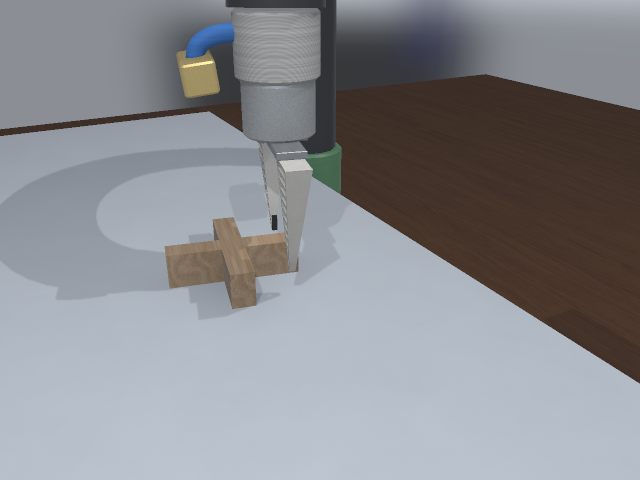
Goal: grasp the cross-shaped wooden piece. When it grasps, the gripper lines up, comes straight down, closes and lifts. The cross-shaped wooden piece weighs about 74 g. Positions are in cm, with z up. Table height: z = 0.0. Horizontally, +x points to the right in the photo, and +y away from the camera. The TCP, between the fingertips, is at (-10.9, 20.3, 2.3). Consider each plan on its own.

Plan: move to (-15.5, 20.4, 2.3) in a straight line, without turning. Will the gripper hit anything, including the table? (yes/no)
yes

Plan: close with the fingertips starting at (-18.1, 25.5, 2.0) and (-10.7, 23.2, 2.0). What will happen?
A finger catches its edge, and pushes it aside.

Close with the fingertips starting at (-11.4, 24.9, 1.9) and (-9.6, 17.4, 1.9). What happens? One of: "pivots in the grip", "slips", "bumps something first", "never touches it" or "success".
success
